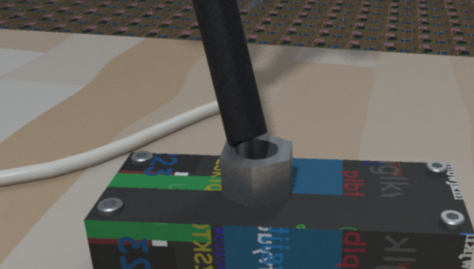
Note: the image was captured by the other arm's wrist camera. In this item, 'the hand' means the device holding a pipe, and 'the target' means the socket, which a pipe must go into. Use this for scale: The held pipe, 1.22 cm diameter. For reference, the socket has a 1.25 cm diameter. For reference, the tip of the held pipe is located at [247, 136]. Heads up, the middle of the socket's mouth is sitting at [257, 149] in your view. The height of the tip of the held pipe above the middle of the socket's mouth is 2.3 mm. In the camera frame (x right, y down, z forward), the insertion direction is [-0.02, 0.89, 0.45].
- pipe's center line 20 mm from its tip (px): [231, 69]
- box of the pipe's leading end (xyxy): [227, 130, 267, 142]
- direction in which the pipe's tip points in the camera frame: [0.21, 0.96, 0.18]
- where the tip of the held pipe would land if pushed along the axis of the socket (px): [247, 143]

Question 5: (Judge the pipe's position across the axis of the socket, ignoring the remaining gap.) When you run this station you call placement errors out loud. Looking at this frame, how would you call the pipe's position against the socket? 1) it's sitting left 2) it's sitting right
1

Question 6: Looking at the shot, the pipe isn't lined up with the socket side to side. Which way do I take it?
Right

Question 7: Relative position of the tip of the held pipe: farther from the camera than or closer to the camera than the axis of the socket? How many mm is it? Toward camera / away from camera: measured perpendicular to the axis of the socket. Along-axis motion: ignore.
4 mm farther

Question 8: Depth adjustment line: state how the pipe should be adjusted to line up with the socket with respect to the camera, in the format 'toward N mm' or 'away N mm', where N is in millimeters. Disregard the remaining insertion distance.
toward 4 mm
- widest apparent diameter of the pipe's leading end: 42 px
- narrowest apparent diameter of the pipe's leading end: 6 px
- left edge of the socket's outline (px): [235, 150]

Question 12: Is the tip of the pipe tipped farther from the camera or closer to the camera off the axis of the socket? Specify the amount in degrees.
17 degrees closer

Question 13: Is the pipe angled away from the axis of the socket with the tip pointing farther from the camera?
no
